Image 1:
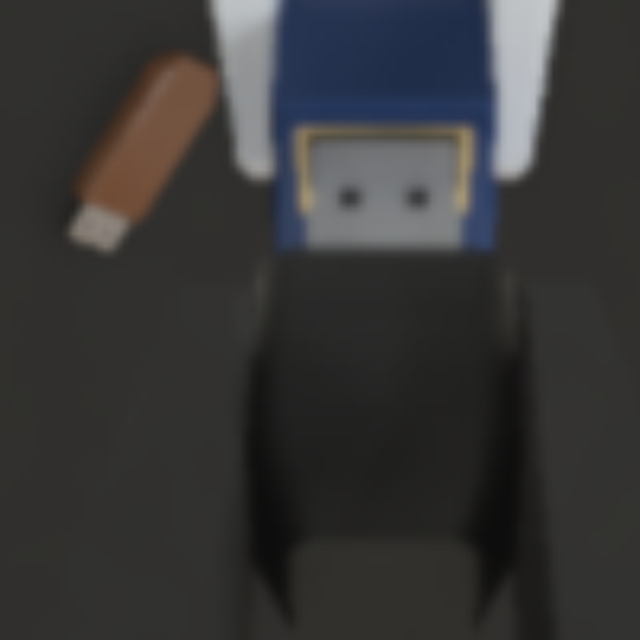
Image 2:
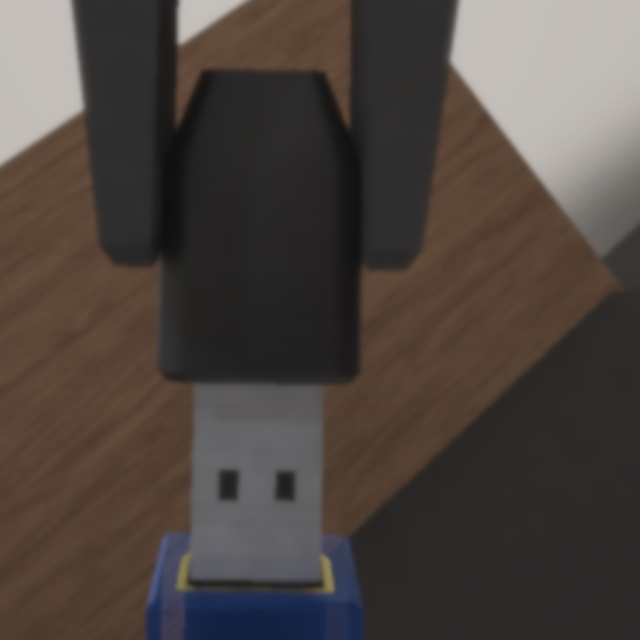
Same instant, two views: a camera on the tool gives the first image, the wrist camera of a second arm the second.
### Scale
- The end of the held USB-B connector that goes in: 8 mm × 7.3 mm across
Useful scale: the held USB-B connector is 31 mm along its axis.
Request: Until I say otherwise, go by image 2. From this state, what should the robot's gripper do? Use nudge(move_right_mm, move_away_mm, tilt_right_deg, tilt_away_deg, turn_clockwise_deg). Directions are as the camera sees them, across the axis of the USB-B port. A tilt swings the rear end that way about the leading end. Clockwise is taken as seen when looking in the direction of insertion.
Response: nudge(0.0, 0.0, 0, 0, 0)
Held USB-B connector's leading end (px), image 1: [384, 193]
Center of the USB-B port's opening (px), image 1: [384, 191]
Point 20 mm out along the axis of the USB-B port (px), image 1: [384, 426]
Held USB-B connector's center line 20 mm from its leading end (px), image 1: [384, 428]
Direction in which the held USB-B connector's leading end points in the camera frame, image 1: [0.00, -0.60, 0.80]
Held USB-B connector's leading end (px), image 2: [255, 562]
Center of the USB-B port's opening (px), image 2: [255, 564]
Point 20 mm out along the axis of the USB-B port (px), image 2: [260, 244]
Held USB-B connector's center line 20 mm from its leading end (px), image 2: [260, 242]
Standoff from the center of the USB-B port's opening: 0.0002 m
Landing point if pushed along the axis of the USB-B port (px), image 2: [255, 564]
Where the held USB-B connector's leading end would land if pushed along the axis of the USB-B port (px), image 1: [384, 191]
